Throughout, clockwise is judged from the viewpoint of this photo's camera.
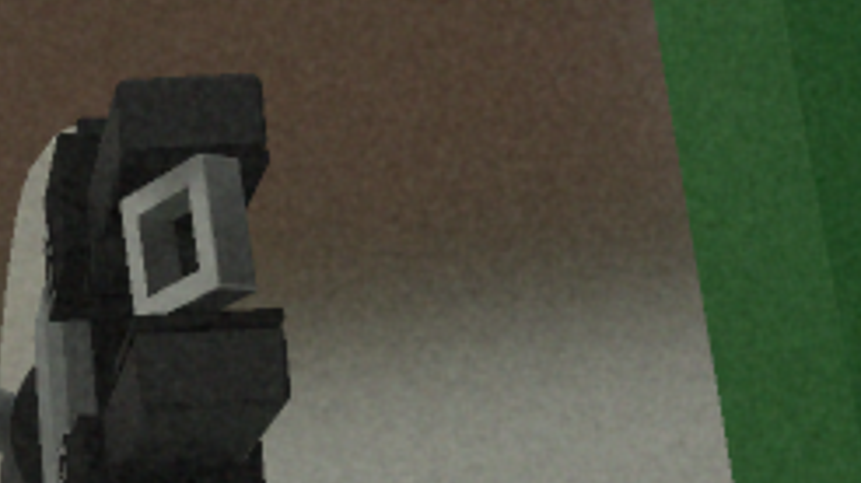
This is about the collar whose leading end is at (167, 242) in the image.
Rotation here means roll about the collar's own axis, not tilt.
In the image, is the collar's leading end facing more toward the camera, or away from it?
toward
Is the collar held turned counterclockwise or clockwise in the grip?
counterclockwise
